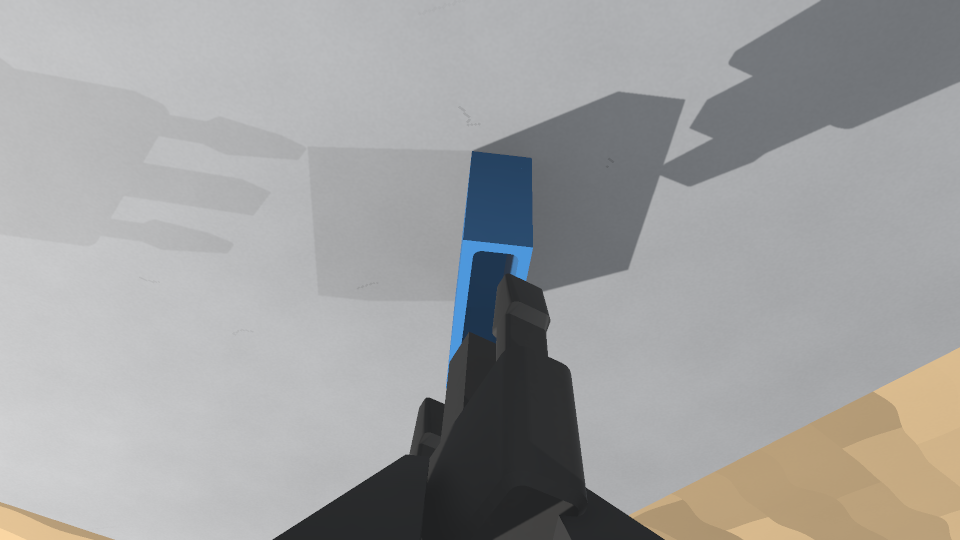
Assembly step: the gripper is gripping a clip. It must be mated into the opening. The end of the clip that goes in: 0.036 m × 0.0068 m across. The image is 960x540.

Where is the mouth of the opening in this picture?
[484, 325]
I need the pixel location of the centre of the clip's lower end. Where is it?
[477, 353]
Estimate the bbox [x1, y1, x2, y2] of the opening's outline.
[456, 250, 519, 387]
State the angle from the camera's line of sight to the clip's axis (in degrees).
37°
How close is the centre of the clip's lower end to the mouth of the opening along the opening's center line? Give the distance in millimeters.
14 mm
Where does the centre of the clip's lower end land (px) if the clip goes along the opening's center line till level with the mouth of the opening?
[481, 293]
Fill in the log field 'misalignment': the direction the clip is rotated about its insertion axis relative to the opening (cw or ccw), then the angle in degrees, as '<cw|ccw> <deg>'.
cw 22
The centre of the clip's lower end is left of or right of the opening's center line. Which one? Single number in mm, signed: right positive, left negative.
-1
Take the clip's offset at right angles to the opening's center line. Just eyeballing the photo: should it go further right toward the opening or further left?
It should go further right.
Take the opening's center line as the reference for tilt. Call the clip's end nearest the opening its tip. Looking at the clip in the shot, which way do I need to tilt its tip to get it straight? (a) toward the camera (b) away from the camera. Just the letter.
a
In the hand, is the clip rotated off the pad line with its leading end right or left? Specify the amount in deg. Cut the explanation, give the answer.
Right, 1°
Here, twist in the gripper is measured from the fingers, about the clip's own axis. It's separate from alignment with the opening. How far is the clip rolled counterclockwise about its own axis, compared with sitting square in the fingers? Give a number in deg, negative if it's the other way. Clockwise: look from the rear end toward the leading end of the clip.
-22
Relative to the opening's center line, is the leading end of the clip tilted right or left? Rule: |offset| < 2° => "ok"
ok
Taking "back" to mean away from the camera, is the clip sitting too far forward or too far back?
too far forward
